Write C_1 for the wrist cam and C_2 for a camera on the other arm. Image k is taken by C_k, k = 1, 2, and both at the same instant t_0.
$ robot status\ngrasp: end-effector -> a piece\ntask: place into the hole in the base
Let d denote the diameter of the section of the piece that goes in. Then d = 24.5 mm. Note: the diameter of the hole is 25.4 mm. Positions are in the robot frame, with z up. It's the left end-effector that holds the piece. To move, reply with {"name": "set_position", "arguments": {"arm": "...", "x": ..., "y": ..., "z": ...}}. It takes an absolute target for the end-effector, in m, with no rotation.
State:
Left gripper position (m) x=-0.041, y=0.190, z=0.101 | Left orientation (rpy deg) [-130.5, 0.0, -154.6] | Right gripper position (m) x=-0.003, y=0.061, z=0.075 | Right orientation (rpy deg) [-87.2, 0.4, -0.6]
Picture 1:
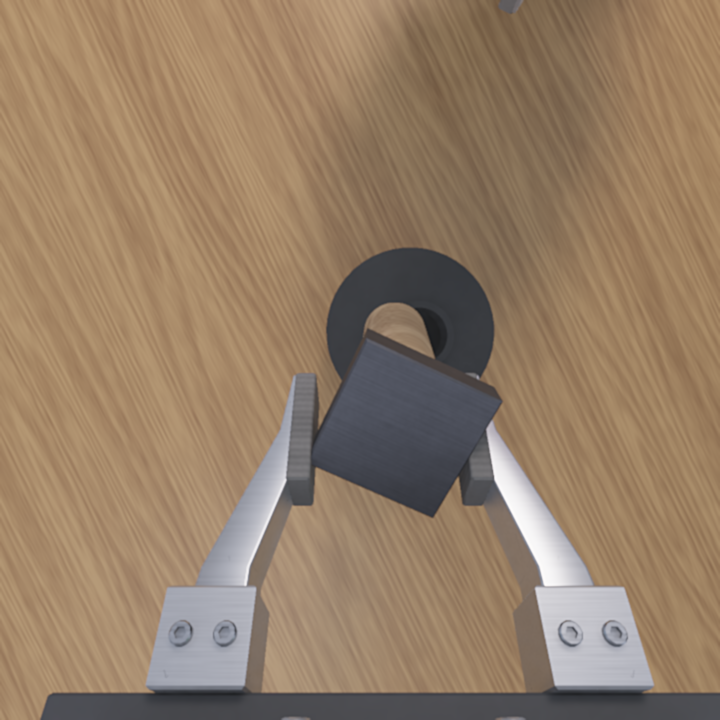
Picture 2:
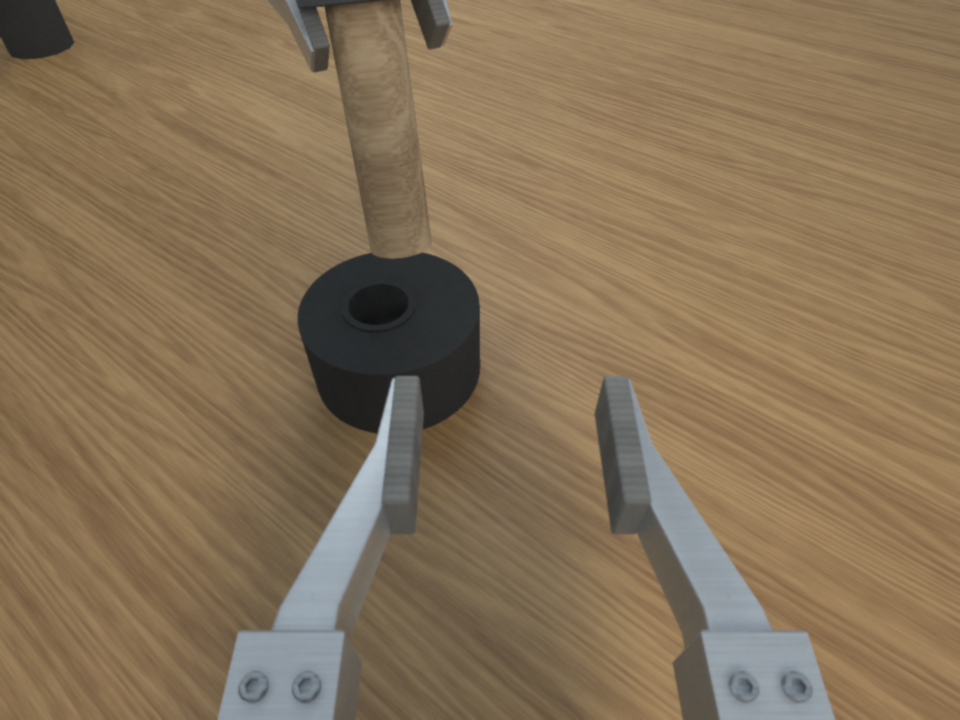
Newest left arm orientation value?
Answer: [-130.5, 0.0, -154.6]

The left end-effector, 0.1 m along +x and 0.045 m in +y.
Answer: {"name": "set_position", "arguments": {"arm": "left", "x": 0.059, "y": 0.235, "z": 0.101}}
